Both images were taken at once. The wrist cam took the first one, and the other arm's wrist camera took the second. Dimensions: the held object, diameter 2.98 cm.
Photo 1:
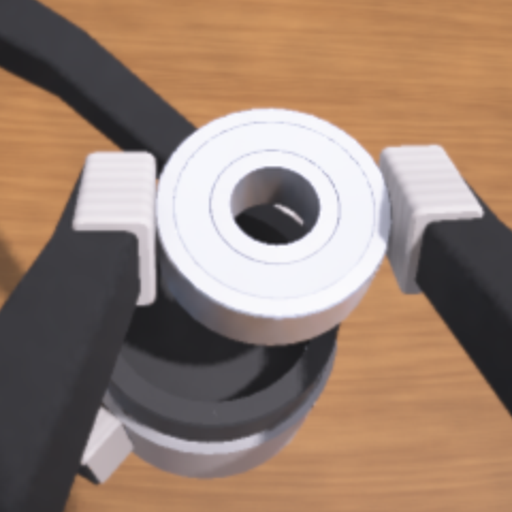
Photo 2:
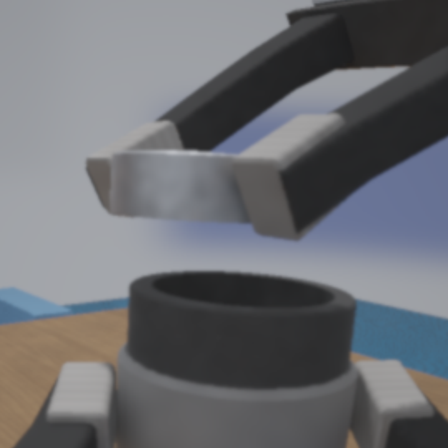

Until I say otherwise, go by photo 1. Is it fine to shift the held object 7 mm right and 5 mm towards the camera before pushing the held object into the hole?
No. That move goes the wrong way. Shift the held object 7 mm left and 5 mm towards the camera. Then guide it straight in.
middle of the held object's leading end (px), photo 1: [268, 240]
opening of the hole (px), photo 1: [211, 300]
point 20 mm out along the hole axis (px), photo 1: [216, 239]
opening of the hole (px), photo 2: [243, 288]
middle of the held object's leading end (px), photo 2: [199, 215]
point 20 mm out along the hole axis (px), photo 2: [251, 166]
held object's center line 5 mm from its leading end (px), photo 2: [201, 185]
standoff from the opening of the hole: 11 mm
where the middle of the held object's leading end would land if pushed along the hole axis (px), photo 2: [196, 282]
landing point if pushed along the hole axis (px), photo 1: [261, 274]
